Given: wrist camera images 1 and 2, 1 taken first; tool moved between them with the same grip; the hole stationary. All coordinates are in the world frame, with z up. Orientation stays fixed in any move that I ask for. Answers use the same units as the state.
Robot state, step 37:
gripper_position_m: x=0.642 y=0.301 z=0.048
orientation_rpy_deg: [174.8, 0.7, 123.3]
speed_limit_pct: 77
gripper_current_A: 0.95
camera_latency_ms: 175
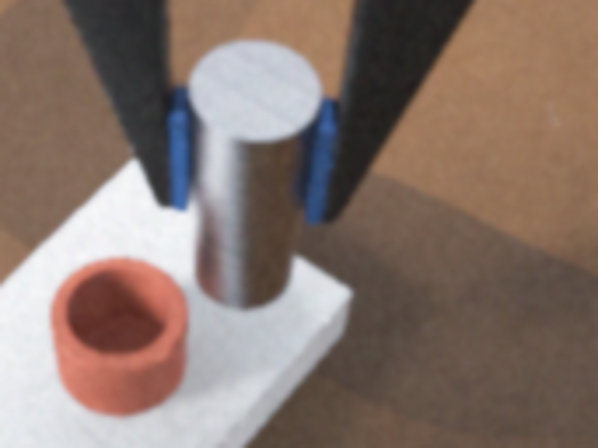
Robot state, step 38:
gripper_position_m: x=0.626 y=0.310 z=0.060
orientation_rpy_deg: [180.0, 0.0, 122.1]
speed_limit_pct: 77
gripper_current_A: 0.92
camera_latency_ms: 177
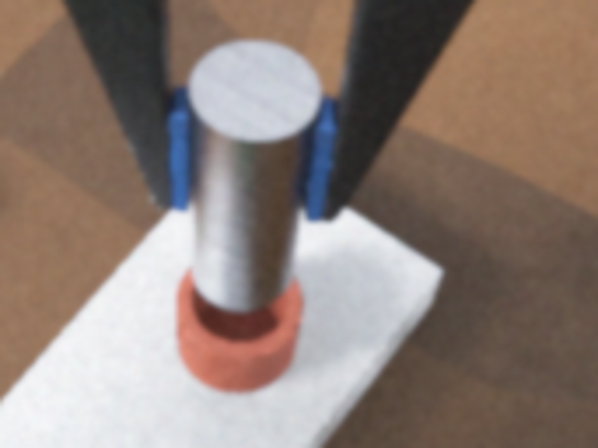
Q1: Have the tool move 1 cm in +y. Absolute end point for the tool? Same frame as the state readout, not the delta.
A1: x=0.626 y=0.320 z=0.060
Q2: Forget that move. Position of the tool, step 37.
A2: x=0.642 y=0.301 z=0.048
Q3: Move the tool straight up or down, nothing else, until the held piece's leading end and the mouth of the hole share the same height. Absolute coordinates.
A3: x=0.626 y=0.310 z=0.043
